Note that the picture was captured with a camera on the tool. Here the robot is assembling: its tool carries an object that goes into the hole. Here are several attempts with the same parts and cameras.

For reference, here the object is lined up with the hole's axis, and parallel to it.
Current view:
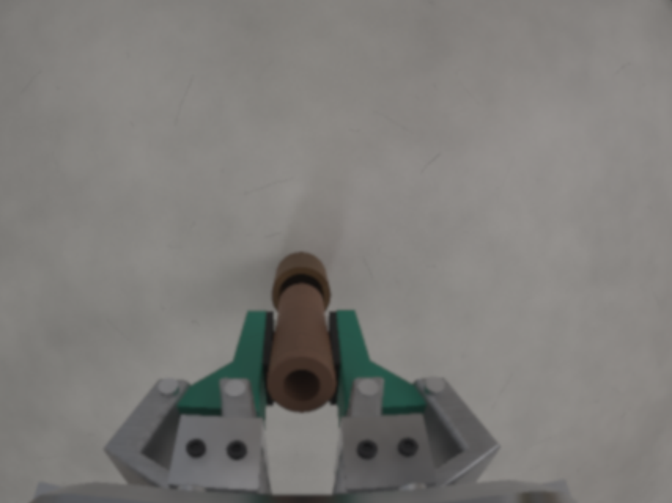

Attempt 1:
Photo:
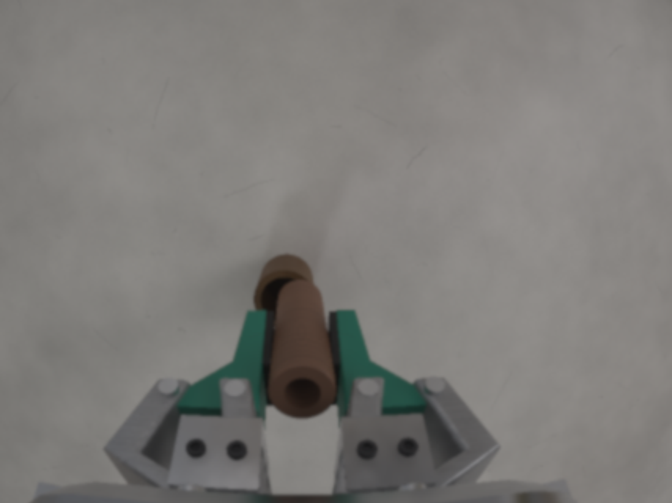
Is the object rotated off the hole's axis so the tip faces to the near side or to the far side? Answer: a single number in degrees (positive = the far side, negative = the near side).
-4
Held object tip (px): (300, 300)
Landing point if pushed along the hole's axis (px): (300, 296)
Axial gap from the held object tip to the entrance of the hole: 4.9 mm

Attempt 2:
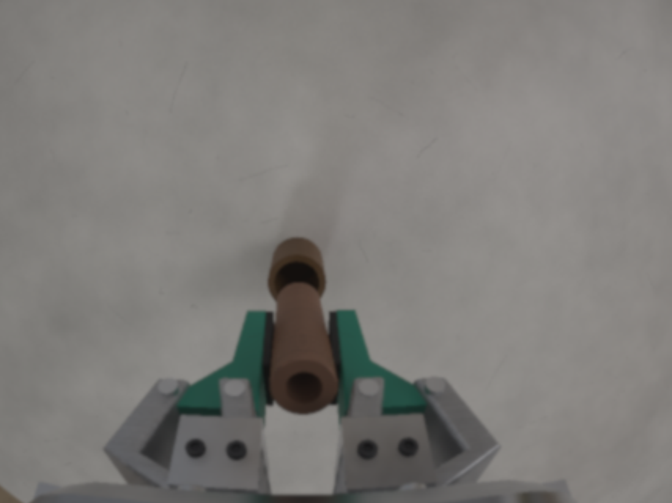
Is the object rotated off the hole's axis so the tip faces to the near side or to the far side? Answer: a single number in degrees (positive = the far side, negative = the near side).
3
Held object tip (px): (298, 303)
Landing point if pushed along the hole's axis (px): (298, 288)
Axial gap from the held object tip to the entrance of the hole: 14.6 mm

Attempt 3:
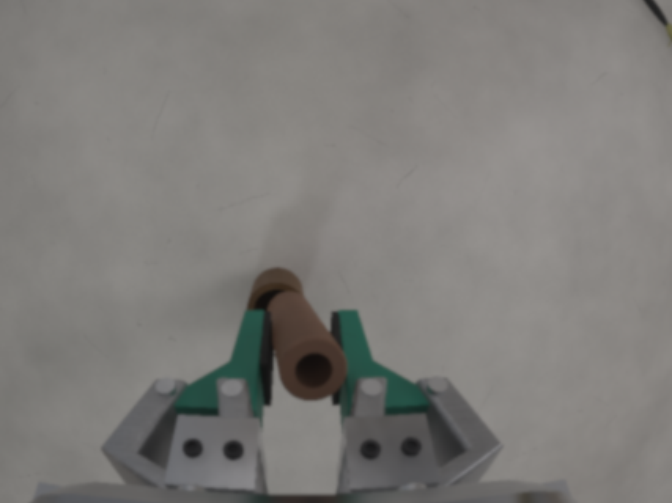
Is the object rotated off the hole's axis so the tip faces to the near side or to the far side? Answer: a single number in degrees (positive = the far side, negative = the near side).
4
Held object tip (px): (289, 313)
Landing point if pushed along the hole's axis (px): (288, 306)
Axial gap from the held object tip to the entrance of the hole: 8.2 mm

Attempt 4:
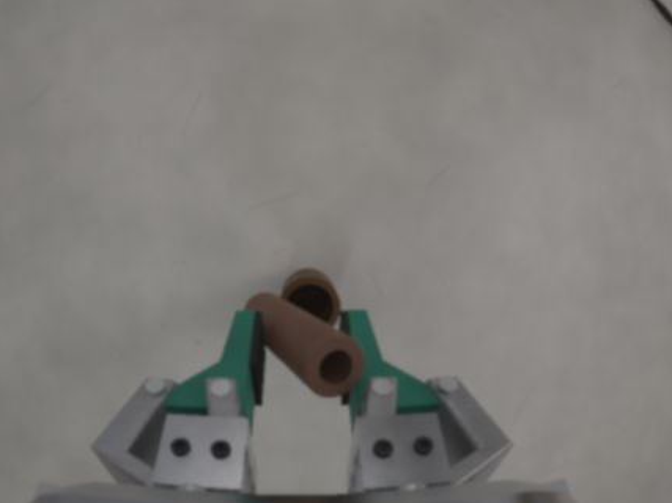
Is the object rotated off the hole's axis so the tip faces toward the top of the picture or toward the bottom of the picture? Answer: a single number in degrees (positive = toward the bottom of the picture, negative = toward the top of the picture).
-1
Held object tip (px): (264, 313)
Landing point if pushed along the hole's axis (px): (265, 310)
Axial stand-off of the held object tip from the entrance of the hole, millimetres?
Can't tell exactly when looking along the axis: about 0 to 11 mm. A look from the side would settle it.

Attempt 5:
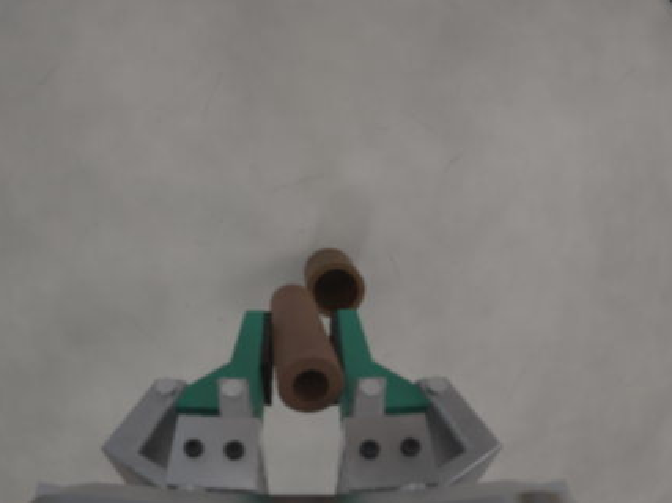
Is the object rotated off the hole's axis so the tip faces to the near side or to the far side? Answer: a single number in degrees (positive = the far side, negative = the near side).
-1
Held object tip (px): (291, 304)
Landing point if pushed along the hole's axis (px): (291, 293)
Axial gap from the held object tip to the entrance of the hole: 12.4 mm

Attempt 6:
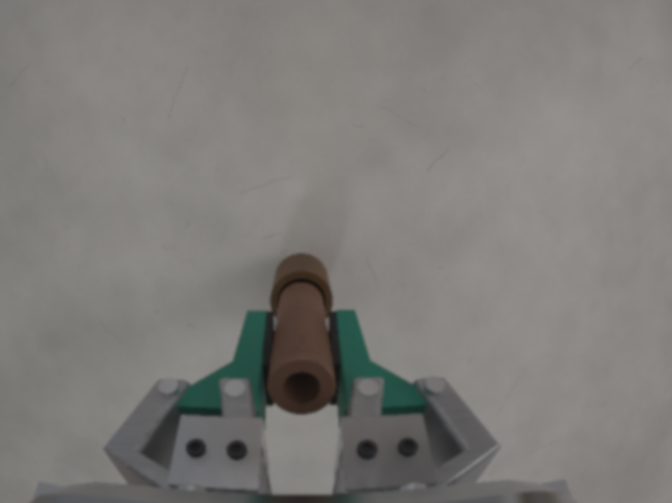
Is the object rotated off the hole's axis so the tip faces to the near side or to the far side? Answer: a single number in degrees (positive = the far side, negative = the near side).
0
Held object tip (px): (301, 303)
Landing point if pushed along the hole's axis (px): (301, 301)
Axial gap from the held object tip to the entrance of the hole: 2.2 mm

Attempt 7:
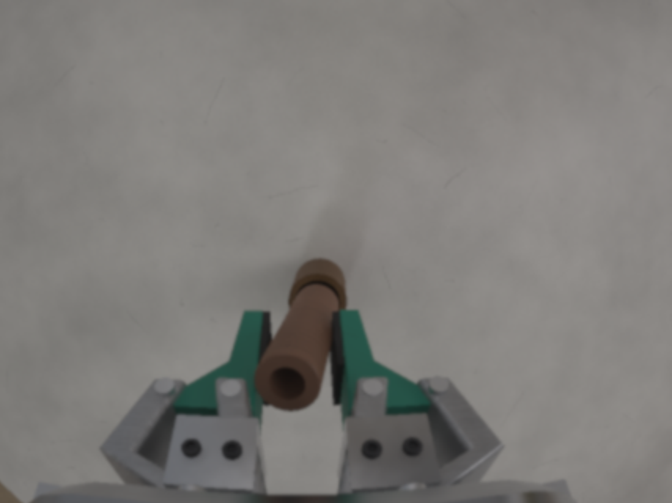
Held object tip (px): (316, 305)
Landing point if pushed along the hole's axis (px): (317, 295)
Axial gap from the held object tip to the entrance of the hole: 12.0 mm
